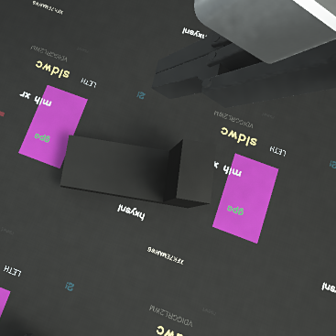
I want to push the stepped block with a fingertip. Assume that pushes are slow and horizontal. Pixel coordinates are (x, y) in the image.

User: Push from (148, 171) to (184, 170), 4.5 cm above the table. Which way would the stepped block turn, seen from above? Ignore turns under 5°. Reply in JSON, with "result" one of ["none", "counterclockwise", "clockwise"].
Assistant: {"result": "none"}
